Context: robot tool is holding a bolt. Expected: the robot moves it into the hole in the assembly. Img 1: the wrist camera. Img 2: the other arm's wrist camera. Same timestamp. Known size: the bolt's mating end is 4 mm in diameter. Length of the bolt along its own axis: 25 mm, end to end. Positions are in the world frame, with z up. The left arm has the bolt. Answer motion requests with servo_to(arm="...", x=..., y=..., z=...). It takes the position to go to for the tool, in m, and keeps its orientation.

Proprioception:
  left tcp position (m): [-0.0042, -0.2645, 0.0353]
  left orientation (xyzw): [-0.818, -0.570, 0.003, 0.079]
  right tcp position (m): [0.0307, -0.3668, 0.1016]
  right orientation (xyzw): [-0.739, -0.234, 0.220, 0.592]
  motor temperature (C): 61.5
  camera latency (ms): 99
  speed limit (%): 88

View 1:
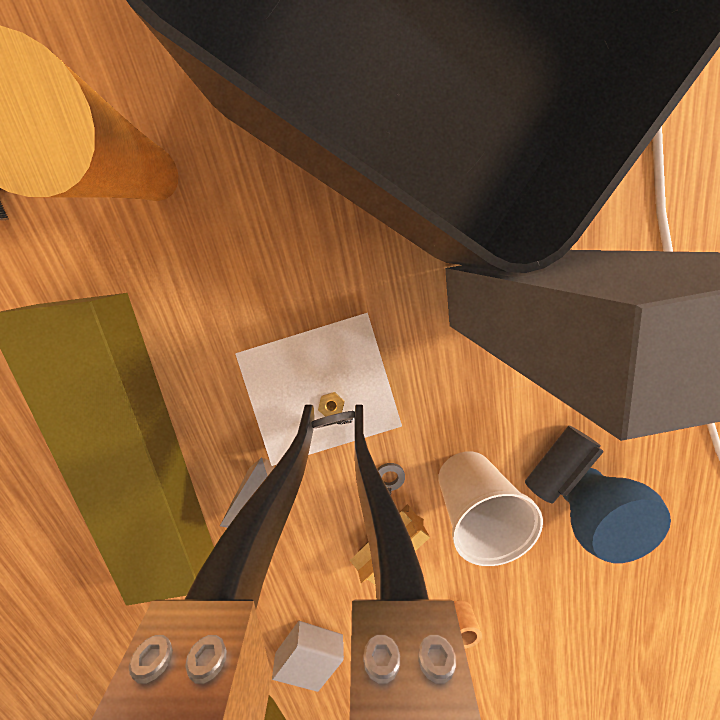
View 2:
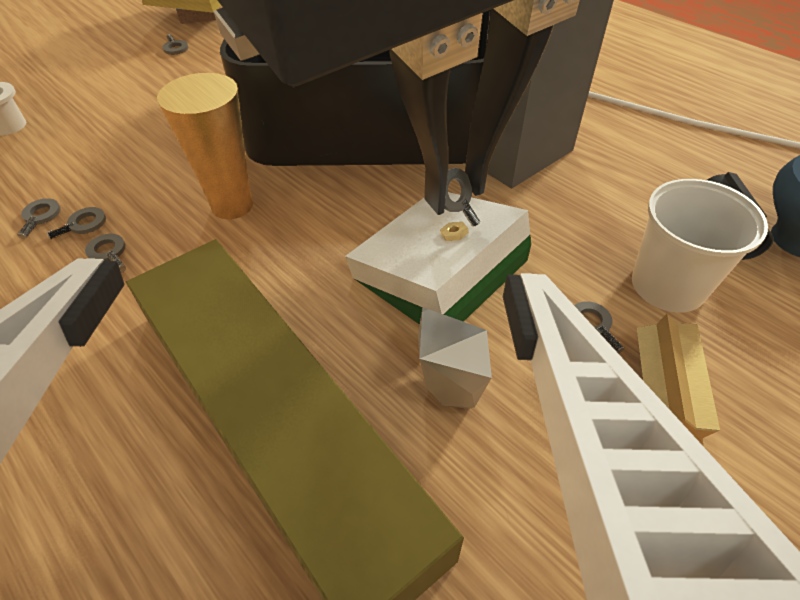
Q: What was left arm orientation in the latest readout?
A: [-0.818, -0.570, 0.003, 0.079]
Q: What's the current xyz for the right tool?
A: [0.0307, -0.3668, 0.1016]
